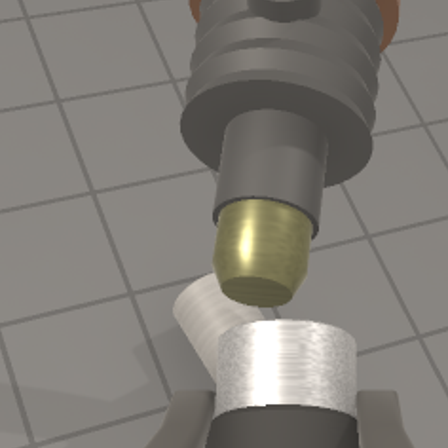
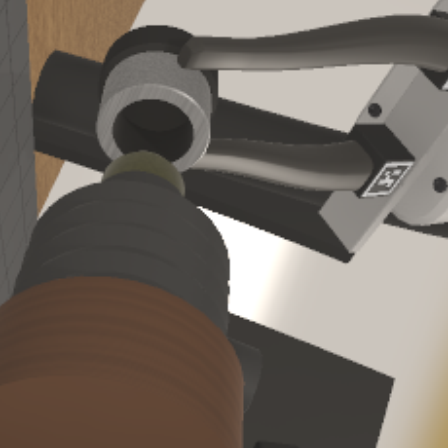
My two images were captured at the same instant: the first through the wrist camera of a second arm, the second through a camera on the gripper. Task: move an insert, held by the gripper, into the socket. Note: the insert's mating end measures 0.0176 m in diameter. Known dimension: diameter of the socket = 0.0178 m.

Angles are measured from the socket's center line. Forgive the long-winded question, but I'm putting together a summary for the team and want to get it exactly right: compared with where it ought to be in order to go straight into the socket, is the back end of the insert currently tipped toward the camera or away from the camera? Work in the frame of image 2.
Toward
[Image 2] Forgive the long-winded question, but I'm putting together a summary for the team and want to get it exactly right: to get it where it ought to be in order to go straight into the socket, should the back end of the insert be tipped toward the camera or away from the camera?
Away
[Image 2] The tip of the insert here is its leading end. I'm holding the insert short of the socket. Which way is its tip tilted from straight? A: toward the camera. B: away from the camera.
B
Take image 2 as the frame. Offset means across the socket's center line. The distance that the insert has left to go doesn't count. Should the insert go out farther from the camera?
No
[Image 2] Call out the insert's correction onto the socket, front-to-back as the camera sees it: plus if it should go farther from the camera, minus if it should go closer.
-6 mm
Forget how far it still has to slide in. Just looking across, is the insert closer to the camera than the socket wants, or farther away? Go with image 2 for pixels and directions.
farther away
